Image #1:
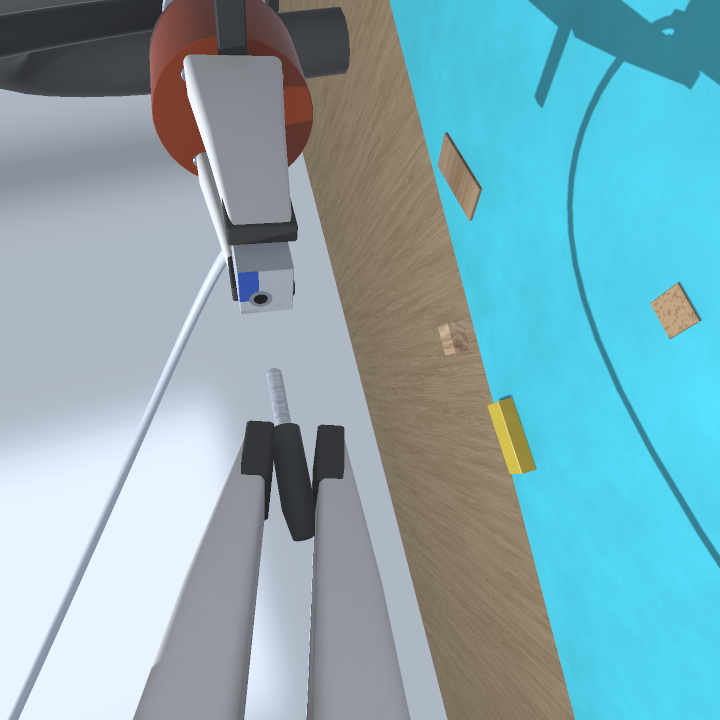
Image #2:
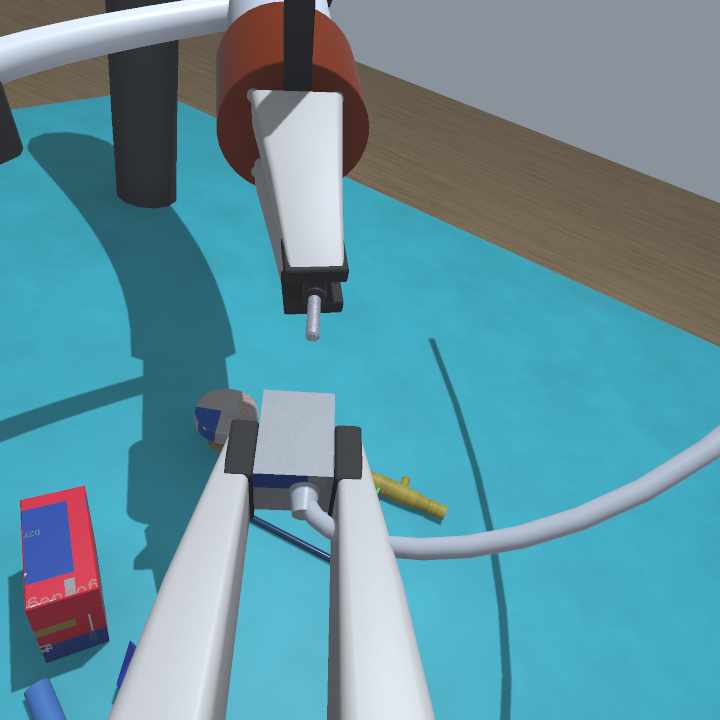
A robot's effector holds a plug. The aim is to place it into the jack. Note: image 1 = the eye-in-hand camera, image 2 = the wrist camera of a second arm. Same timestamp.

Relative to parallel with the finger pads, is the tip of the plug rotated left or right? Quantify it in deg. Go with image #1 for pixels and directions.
13° left
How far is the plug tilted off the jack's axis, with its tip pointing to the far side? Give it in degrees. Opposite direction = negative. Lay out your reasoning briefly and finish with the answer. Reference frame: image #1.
If it were straight, the plug would be seen about 56° from end-on
It's seen about 56° from end-on
Its rear end leans 56 - 56 = 0°
Final answer: 0
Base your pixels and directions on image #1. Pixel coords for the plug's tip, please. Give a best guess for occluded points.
[273, 371]
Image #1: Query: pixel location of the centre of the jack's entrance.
[260, 299]
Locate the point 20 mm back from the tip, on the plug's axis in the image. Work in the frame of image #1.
[285, 437]
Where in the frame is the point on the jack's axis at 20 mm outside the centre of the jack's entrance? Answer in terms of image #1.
[270, 353]
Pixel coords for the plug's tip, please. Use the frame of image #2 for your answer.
[312, 338]
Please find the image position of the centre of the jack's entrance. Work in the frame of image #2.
[308, 407]
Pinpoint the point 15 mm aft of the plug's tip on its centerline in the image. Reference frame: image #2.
[314, 304]
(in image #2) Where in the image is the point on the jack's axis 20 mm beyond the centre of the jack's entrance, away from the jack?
[311, 352]
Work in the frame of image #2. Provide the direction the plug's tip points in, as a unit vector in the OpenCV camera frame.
[0.03, 0.72, -0.70]
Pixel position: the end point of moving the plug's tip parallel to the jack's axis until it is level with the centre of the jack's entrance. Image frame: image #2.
[308, 407]
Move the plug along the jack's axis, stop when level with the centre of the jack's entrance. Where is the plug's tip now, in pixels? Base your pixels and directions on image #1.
[260, 299]
